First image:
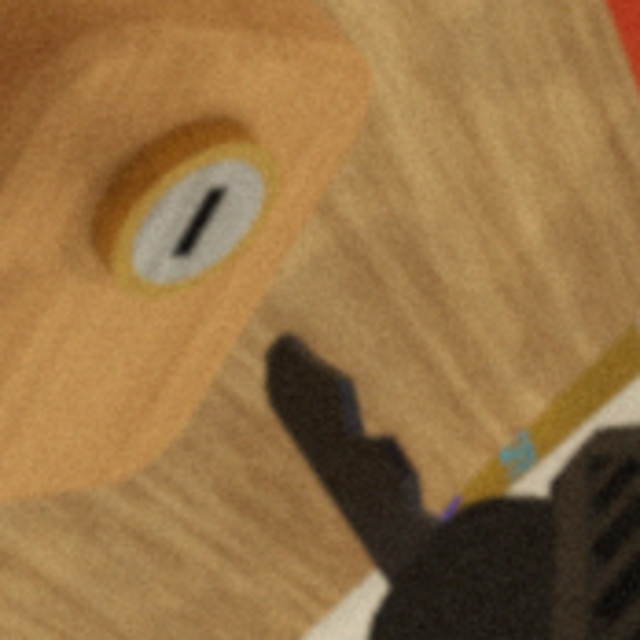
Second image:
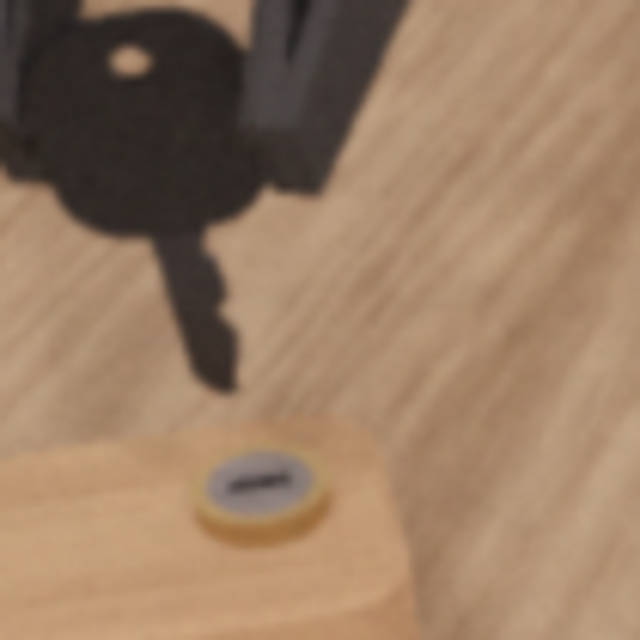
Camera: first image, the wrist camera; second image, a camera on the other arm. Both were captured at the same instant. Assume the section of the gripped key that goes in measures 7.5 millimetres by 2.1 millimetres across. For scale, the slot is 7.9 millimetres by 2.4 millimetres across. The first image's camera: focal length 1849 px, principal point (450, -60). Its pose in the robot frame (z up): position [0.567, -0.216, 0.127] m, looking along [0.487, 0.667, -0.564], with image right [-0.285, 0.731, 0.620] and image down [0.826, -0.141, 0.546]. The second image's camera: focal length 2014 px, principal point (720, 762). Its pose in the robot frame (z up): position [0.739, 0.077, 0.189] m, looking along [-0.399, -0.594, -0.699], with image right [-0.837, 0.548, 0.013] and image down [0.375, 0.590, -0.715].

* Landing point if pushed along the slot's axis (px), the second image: (247, 484)
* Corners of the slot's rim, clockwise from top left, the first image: (209, 186), (229, 186), (188, 257), (168, 257)
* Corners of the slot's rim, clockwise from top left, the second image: (227, 481), (289, 472), (292, 483), (229, 493)
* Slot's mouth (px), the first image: (198, 222)
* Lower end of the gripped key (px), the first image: (280, 343)
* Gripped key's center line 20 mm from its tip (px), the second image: (185, 243)

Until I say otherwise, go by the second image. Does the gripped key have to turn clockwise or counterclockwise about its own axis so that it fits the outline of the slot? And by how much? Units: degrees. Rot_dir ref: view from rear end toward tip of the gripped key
1° counterclockwise

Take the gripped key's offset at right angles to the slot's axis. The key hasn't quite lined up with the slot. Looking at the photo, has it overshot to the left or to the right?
It has overshot to the left.
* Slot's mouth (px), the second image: (259, 482)
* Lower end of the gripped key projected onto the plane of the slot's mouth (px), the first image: (189, 235)

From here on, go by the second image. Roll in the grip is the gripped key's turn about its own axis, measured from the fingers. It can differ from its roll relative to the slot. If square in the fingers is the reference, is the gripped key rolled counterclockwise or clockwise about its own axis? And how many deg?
17° counterclockwise
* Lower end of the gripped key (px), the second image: (229, 390)

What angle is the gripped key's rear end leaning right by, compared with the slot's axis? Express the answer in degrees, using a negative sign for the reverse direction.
-5

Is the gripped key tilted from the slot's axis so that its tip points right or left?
Right
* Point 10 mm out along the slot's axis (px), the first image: (262, 296)
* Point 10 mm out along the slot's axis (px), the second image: (247, 416)
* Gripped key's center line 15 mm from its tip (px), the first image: (376, 483)

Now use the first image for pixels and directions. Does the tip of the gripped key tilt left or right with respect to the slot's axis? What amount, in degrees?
5° right

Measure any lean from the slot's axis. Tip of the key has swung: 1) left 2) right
2
